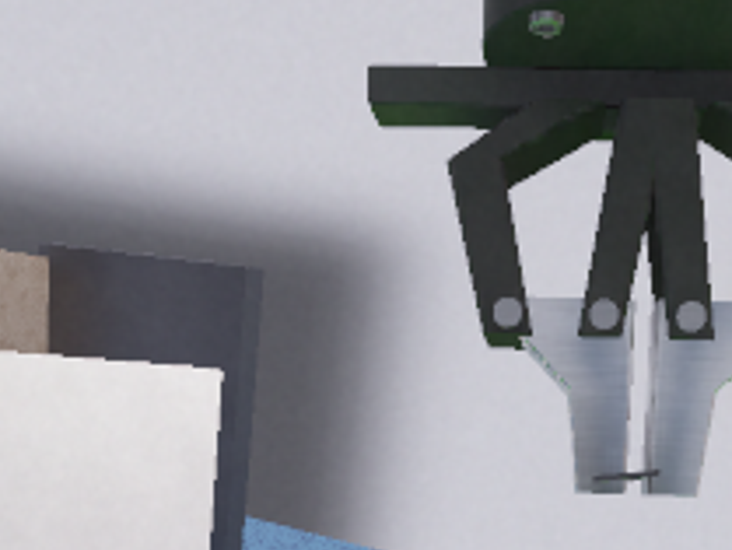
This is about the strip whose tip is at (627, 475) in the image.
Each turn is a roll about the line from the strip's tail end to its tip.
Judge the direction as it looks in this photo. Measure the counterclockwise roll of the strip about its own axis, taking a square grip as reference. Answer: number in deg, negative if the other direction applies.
+8
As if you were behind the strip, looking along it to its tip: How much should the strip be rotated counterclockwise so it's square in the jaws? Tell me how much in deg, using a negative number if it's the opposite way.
+8
